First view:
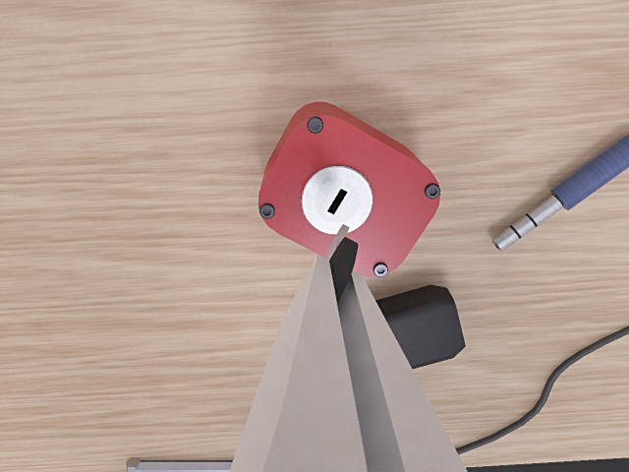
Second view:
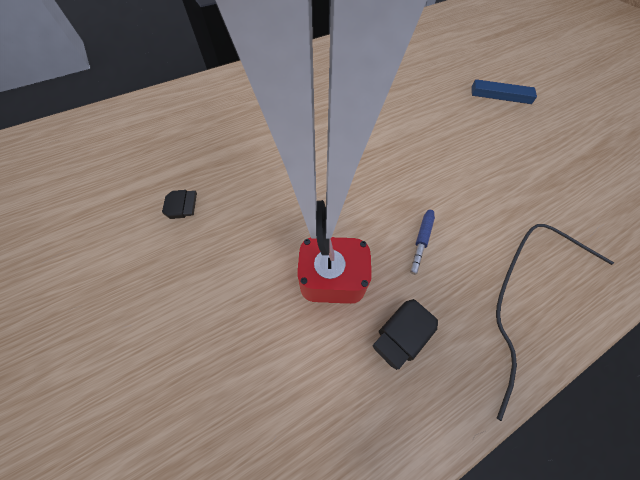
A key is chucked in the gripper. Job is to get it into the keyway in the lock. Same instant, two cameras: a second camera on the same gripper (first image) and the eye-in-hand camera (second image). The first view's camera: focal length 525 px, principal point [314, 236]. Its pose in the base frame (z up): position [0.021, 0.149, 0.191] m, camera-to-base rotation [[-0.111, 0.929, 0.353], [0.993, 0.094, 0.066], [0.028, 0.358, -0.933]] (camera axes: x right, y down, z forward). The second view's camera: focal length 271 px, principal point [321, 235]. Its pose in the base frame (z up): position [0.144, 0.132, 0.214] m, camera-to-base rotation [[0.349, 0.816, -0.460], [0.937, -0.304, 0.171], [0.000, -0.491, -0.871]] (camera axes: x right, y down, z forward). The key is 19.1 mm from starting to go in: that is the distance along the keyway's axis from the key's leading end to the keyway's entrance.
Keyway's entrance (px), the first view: [337, 201]
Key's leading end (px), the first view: [341, 232]
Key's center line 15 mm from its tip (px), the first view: [335, 251]
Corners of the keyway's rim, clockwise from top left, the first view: [340, 188], [347, 191], [333, 215], [326, 211]
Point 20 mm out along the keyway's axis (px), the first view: [342, 222]
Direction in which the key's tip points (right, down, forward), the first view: [0.15, -0.35, 0.93]
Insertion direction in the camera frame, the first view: [-0.03, -0.36, 0.93]
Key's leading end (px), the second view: [332, 256]
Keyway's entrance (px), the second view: [329, 263]
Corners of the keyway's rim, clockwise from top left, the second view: [328, 257], [331, 257], [331, 268], [327, 268]
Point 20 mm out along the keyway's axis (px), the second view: [330, 251]
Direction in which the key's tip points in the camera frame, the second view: [0.16, 0.42, 0.89]
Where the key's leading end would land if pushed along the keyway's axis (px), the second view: [331, 267]
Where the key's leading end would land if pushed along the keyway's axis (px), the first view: [336, 212]
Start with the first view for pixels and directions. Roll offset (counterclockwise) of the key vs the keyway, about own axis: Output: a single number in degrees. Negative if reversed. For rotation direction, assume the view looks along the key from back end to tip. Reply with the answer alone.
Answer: 3
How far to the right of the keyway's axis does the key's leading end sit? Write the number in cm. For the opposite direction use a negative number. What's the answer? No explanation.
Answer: -0.09
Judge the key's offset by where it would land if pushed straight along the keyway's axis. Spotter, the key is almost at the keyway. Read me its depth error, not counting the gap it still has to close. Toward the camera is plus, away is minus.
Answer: -3.5 mm
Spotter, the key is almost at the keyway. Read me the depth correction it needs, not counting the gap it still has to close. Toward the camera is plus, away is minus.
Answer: +3.5 mm
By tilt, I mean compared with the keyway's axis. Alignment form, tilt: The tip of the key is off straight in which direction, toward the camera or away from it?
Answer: The tip is off straight by 3° away from the camera.
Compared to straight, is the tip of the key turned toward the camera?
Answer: No
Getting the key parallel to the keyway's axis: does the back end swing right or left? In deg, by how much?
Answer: 10° right
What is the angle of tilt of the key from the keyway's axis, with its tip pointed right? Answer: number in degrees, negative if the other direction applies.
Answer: 10
